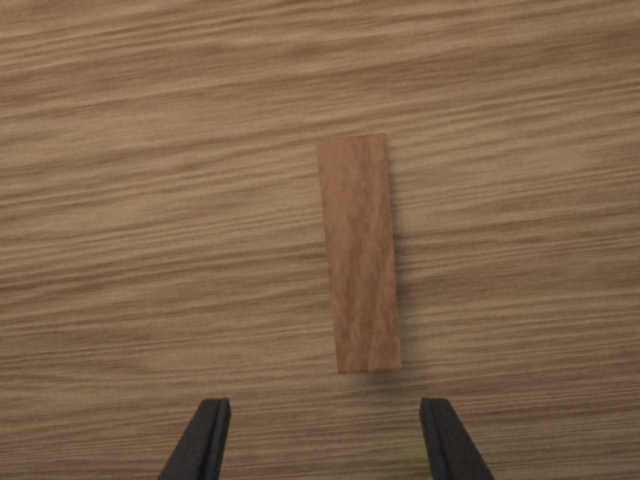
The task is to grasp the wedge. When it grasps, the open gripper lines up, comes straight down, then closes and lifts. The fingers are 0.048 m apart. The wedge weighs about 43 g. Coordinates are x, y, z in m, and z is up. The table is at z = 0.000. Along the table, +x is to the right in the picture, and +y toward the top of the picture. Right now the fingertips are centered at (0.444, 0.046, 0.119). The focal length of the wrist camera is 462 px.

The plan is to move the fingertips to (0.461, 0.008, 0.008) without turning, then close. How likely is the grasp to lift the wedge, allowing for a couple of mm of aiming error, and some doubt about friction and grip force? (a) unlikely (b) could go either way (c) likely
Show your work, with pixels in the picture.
Open fingertips: (311, 269) and (407, 269)
Their height above the table: 0.008 m
Way in: clear.
The fingers overlap it by 0.023 m from their tips.
Width at the pads: 0.030 m
Once gripped, the pads press on it about 5° from head-on.
Weight: about 43 g
Center of mass: (361, 276), 0.001 m horizontally from the middle of where it's gripped
The pads can hold that.
Answer: c

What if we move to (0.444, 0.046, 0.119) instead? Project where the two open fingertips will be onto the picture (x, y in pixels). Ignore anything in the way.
(230, 403) and (420, 403)

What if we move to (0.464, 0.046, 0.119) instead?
(311, 405) and (501, 405)
